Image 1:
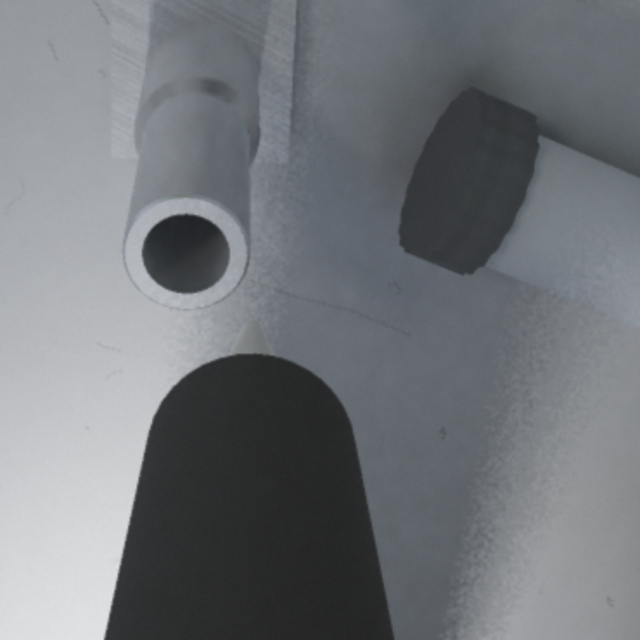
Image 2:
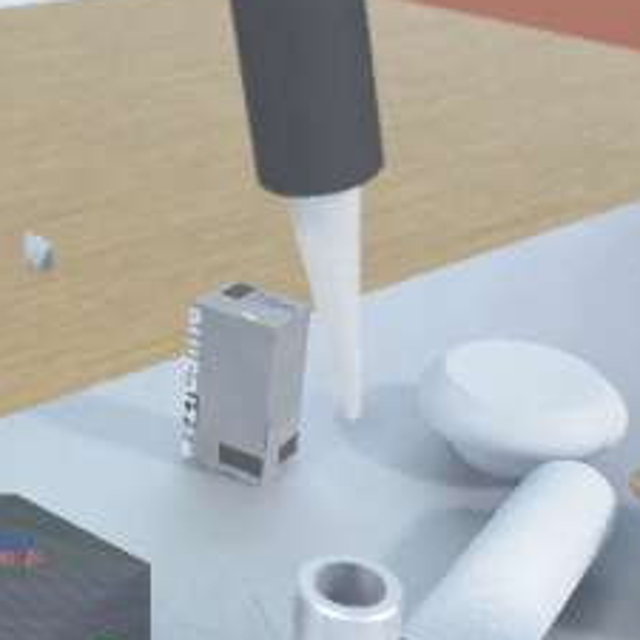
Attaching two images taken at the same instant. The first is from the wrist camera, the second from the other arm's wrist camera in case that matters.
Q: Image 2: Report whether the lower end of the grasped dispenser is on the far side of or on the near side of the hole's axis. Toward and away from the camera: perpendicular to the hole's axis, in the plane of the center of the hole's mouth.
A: far side

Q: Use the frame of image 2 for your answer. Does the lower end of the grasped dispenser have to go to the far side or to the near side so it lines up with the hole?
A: near side

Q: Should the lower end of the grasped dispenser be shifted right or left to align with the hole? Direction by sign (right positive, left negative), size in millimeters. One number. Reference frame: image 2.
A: +3

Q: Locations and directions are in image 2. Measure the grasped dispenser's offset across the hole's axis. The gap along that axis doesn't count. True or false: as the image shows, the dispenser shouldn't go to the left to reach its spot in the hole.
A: True
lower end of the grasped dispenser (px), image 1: (252, 329)
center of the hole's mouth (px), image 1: (186, 254)
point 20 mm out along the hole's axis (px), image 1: (179, 326)
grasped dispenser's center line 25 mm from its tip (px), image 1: (251, 398)
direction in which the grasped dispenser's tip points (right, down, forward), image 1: [0.01, -0.16, 0.99]
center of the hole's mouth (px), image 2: (349, 584)
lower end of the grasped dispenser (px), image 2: (353, 415)
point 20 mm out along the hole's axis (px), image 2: (363, 476)
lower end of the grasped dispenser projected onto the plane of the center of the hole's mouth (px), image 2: (337, 550)
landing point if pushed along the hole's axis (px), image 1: (251, 237)
